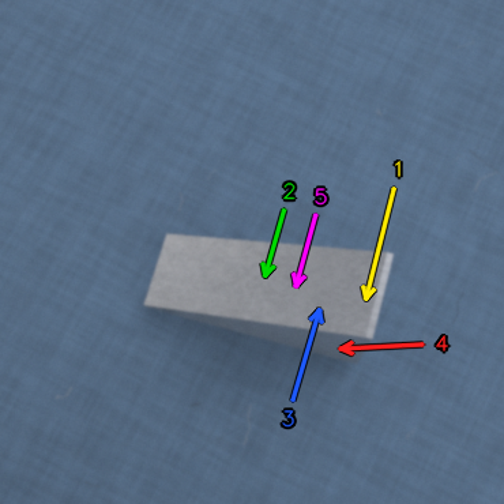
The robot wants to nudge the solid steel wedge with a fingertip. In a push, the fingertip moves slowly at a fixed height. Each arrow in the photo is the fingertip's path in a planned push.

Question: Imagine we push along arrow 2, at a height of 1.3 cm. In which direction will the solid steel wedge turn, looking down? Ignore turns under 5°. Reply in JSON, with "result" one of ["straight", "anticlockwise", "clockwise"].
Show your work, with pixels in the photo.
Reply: The push goes from (284, 210) to (265, 275).
In the photo, it goes mostly down.
The center of mass is at (292, 296).
The push's line passes left of the center of mass.
Pushing down, left of the center of mass, turns it counterclockwise.
Answer: {"result": "anticlockwise"}
